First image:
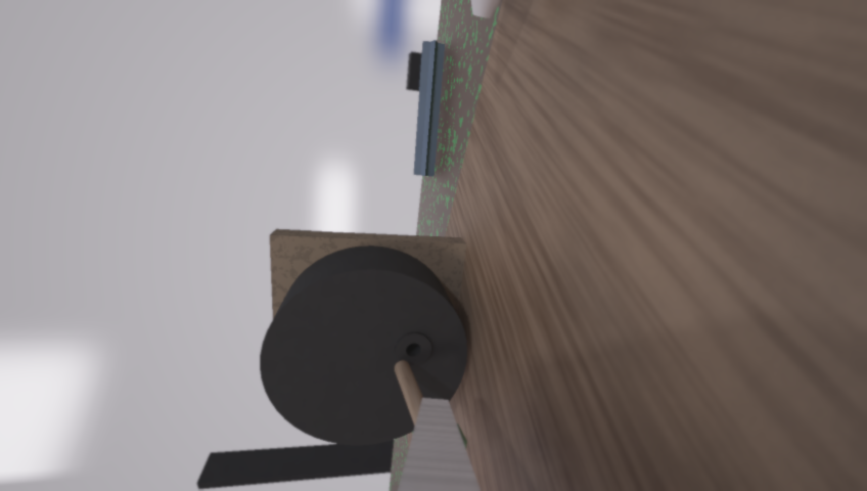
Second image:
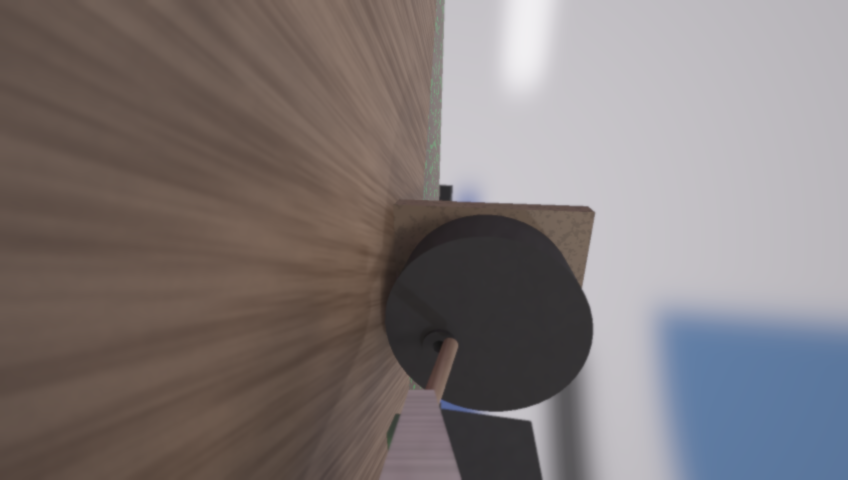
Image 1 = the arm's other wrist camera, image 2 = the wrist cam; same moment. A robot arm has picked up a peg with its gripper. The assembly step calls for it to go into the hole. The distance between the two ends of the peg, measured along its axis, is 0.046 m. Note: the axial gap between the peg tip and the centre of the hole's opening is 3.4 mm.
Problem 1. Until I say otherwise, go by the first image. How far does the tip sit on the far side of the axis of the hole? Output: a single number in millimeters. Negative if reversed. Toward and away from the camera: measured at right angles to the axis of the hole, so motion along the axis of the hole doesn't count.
3.7
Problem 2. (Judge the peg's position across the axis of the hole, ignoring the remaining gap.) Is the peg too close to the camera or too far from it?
Too far
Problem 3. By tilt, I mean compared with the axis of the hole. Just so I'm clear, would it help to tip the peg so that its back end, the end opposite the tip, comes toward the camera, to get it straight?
No
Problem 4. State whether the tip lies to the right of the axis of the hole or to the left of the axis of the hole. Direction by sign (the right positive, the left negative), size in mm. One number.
-5.5
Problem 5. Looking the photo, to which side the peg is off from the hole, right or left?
Left
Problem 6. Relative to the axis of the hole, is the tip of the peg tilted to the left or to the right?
left
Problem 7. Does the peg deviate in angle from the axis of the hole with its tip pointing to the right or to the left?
left
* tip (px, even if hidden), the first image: (401, 366)
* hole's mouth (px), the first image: (413, 350)
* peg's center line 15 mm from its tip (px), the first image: (411, 391)
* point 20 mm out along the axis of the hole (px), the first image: (420, 385)
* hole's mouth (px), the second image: (439, 346)
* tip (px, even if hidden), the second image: (451, 343)
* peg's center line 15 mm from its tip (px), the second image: (440, 372)
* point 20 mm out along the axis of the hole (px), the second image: (432, 384)
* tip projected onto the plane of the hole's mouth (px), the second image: (451, 337)
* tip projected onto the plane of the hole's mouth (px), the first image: (400, 361)
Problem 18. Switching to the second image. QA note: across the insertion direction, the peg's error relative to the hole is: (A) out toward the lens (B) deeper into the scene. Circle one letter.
A
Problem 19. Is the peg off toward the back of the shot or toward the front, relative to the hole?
Toward the front
